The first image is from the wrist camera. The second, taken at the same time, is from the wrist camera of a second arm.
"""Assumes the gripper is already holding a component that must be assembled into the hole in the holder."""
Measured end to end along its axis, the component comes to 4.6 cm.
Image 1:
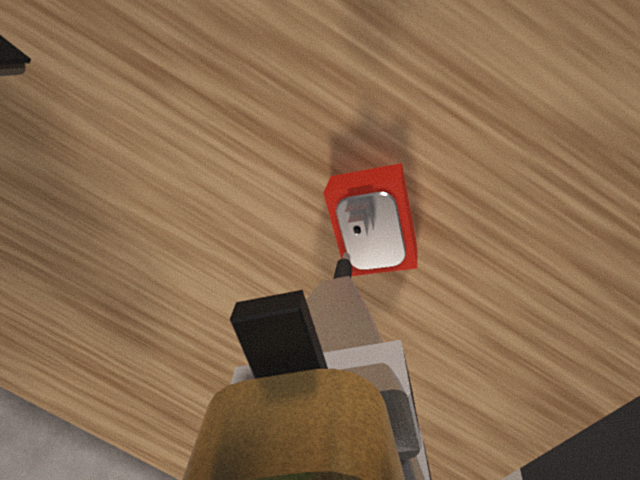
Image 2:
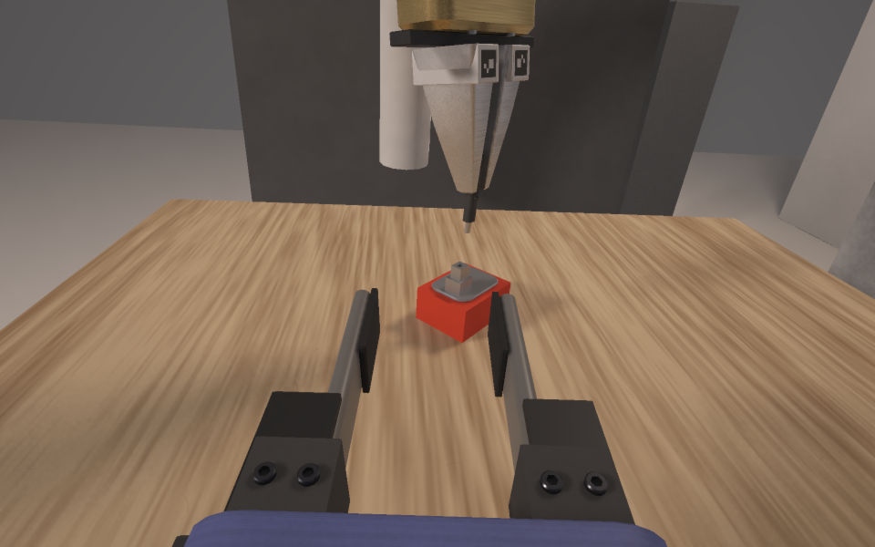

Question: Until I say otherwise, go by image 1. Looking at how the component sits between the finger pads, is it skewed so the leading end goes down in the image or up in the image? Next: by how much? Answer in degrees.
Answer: up, 3°
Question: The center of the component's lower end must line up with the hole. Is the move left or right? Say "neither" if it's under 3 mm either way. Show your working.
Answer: Leading end at (346, 256), hole at (357, 229)
Gap along the axis ≈ 22.9 mm
Pushed straight in, it lands at (353, 231)
Its miss has a component of 3.7 px left
Scale that way ≈ 2.13 px/mm
Offset = 3.7 / 2.13 = 1.7 mm
Answer: neither
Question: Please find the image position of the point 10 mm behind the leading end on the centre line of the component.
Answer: (344, 269)
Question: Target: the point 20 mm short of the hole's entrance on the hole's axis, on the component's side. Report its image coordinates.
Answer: (352, 251)
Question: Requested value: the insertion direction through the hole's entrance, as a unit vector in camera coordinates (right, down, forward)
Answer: [0.18, -0.48, 0.86]
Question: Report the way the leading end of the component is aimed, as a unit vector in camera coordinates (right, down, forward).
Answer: [0.17, -0.52, 0.84]
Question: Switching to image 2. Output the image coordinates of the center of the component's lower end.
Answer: (467, 232)
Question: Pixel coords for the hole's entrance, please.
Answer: (460, 265)
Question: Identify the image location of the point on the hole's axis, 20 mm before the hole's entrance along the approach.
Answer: (463, 235)
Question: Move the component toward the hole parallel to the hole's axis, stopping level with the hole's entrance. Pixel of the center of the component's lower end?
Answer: (463, 266)
